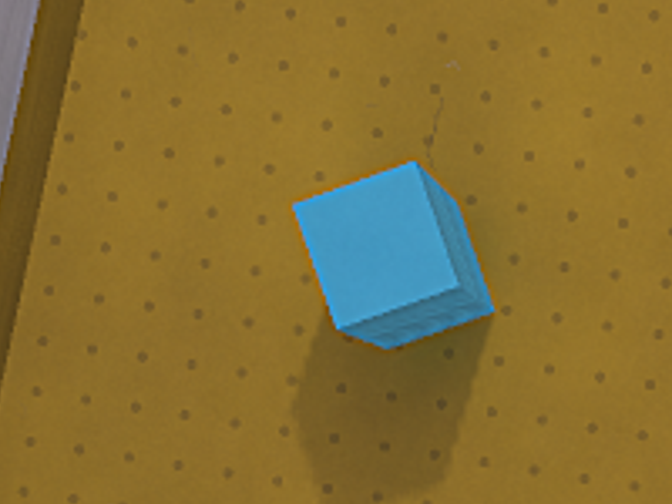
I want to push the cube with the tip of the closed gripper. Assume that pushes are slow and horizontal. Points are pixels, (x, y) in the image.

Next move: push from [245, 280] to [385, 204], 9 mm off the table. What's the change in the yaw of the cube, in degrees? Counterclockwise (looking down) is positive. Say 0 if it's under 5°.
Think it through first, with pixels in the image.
In the image, it goes mostly right.
The center of mass is at [400, 261]. Projected to the push's height, it's at [406, 265].
The push's line passes above the center of mass.
Pushing right, above the center of mass, turns it clockwise.
Answer: -37
